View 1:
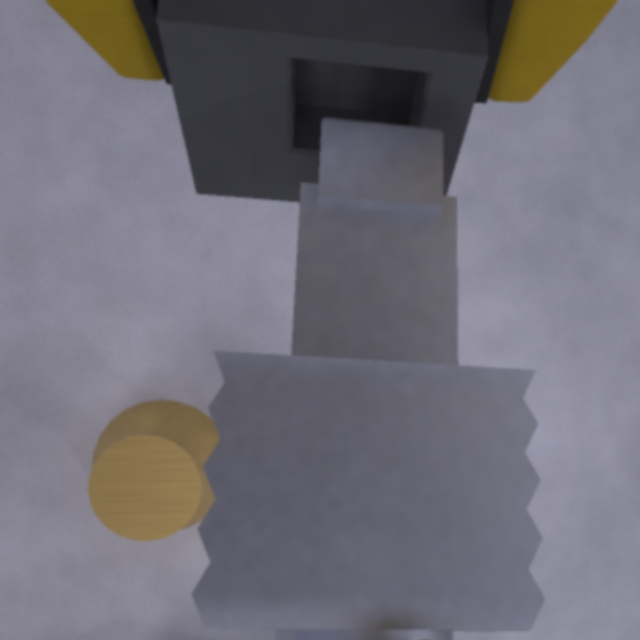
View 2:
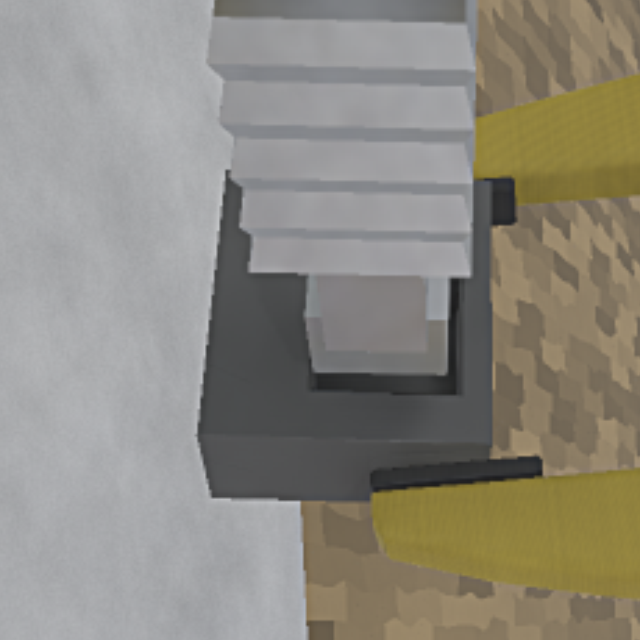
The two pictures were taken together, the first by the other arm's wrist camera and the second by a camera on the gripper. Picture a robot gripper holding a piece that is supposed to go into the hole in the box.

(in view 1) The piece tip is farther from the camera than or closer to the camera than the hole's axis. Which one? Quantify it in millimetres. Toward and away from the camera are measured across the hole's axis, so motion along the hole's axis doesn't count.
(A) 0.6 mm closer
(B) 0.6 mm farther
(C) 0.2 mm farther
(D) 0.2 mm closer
B
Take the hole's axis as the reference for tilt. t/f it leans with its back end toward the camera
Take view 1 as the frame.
false
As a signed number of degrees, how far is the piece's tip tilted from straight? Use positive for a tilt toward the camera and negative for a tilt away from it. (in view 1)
+2°
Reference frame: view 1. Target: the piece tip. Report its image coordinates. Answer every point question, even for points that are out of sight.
(377, 158)
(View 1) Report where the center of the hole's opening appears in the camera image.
(355, 115)
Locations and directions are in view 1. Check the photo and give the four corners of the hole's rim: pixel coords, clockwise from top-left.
(289, 60), (427, 75), (410, 161), (292, 151)
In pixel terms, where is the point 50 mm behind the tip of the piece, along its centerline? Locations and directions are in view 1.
(368, 519)
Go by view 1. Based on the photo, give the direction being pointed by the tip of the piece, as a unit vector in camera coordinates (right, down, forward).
[0.01, -0.96, 0.28]
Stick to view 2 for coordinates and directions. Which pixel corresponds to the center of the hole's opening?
(387, 329)
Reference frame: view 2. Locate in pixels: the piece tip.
(383, 321)
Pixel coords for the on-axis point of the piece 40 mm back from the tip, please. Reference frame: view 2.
(366, 75)
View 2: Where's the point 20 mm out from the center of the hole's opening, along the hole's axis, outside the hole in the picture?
(388, 227)
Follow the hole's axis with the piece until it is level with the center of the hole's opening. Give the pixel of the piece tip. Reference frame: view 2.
(383, 351)
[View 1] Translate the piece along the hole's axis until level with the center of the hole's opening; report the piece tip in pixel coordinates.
(378, 120)
